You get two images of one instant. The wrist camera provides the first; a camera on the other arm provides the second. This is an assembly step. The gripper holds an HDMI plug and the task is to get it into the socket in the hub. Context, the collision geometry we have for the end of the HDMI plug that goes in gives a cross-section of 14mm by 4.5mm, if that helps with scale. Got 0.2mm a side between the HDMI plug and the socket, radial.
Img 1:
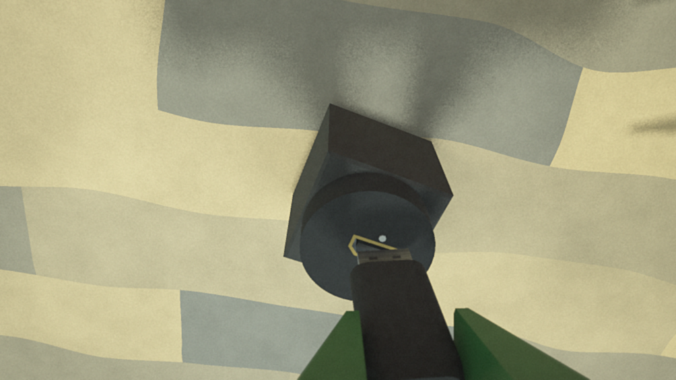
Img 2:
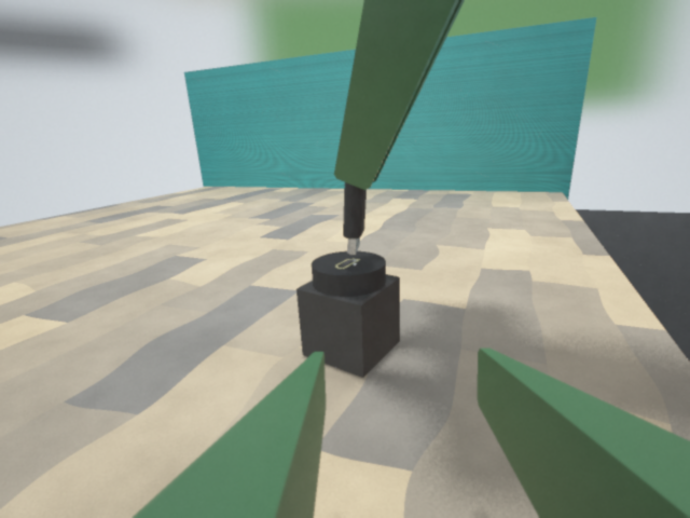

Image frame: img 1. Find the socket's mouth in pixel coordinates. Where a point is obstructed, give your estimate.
(375, 251)
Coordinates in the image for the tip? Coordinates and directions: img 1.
(382, 256)
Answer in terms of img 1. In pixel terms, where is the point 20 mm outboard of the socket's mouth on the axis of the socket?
(380, 297)
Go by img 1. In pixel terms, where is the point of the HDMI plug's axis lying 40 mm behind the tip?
(409, 360)
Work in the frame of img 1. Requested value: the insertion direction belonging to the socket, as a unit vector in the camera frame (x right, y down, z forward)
[0.00, -0.50, 0.87]
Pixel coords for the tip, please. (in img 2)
(353, 249)
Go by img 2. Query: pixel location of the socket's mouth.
(346, 263)
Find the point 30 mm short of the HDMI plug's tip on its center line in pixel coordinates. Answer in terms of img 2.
(355, 191)
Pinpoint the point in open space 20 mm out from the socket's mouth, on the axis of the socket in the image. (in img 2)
(344, 226)
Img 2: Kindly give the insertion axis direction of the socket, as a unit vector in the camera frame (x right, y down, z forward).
[0.04, 0.94, 0.33]
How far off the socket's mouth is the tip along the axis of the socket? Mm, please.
7.9 mm
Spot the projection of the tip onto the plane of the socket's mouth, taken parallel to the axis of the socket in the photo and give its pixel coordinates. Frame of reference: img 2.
(353, 264)
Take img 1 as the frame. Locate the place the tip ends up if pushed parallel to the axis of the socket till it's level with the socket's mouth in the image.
(380, 239)
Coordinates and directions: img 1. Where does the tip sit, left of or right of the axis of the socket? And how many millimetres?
right, 1.9 mm
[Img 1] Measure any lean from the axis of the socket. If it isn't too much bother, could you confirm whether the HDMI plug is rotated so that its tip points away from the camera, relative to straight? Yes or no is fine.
Yes
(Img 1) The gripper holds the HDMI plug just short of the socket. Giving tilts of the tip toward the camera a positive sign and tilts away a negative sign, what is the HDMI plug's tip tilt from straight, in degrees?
-5°
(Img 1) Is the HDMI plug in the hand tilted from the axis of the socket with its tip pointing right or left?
left
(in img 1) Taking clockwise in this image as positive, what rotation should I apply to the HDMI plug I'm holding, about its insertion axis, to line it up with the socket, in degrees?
+23°
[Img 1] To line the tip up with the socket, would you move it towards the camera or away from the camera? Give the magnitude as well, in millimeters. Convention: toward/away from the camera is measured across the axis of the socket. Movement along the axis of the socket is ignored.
away, 3.9 mm
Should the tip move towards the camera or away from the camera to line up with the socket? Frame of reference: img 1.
away
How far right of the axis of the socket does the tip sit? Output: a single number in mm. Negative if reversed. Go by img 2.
3.7
